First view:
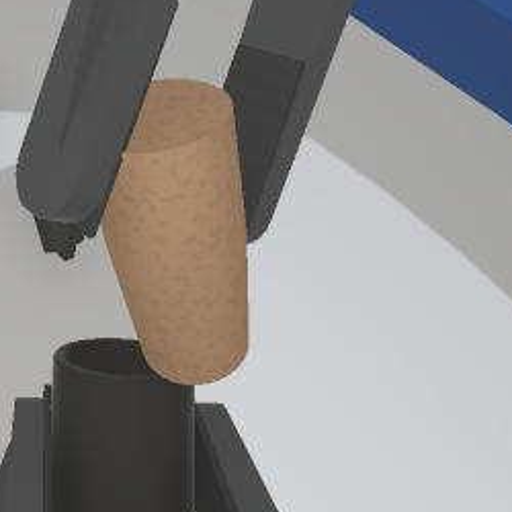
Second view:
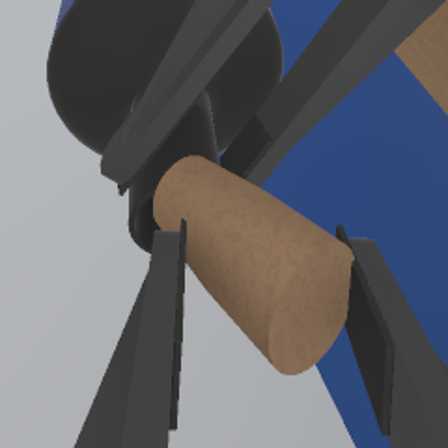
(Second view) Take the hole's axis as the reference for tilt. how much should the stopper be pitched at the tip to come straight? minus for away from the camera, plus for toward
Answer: +10.4°

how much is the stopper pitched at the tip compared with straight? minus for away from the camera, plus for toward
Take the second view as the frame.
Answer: -10.4°

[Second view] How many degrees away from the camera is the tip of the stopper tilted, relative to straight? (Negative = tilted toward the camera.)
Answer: 10.4°

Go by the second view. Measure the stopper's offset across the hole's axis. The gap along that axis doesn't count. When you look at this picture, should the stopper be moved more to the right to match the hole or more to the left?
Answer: left

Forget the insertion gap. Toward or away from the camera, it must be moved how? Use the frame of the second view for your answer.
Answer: Away from the camera

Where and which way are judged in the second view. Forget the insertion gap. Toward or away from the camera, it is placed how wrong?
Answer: Too much toward the camera

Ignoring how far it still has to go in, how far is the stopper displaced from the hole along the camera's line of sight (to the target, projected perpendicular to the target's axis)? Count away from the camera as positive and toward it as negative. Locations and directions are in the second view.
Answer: -13.4 mm

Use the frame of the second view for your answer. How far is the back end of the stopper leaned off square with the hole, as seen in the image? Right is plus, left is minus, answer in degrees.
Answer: 31.4°
